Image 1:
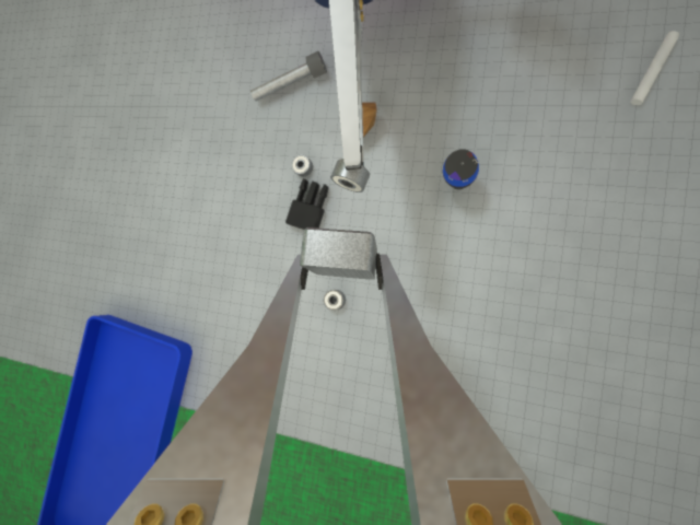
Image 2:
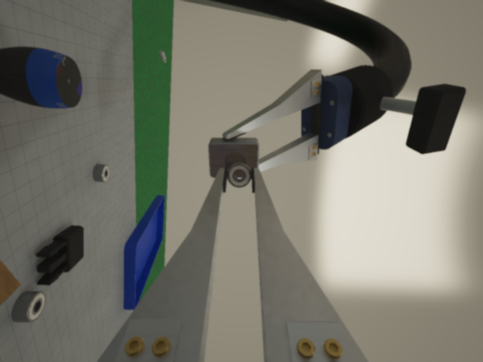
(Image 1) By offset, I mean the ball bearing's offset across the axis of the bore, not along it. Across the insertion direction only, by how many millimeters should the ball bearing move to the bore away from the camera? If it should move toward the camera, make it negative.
+3 mm

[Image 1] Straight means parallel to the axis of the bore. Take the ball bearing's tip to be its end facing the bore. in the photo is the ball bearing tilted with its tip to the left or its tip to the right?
left

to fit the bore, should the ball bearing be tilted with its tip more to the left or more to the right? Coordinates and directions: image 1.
right
